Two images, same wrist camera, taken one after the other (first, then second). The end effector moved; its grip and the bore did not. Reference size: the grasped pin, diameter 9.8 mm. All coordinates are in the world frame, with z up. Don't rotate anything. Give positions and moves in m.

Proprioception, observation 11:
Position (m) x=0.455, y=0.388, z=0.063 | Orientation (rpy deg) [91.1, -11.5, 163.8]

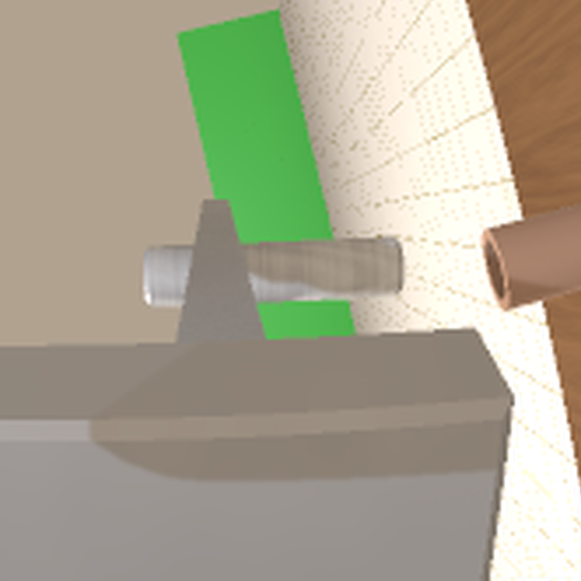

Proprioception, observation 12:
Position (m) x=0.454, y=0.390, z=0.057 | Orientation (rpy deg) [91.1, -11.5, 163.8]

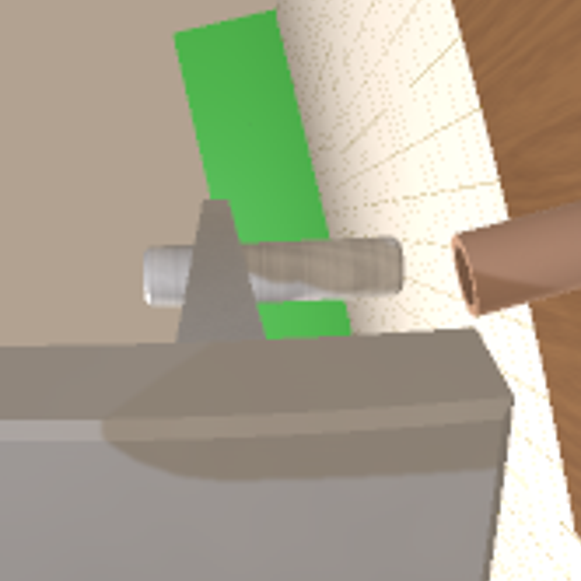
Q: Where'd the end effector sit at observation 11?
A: x=0.455, y=0.388, z=0.063
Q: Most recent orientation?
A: [91.1, -11.5, 163.8]
